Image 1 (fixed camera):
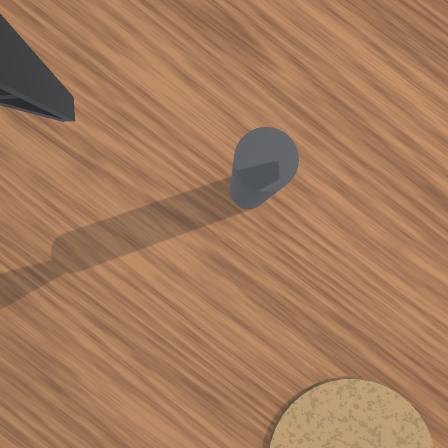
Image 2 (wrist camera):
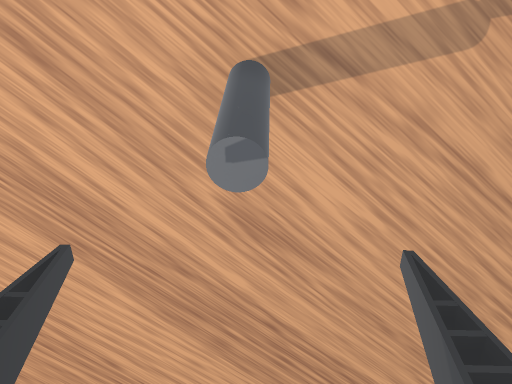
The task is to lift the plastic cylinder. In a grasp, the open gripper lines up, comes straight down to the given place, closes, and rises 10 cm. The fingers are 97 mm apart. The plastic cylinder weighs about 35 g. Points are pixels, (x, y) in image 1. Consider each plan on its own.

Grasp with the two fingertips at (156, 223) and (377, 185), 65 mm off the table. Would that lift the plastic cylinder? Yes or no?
No

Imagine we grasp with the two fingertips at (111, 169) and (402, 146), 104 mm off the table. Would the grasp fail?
Yes.

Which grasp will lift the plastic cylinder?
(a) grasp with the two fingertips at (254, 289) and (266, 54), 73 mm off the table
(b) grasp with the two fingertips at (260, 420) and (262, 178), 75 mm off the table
(a)

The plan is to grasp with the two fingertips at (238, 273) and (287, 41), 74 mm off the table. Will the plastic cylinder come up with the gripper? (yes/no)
yes

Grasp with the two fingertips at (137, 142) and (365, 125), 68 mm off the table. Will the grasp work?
No

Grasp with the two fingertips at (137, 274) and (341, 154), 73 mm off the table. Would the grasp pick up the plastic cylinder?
No

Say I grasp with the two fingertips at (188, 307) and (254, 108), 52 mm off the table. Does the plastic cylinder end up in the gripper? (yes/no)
no
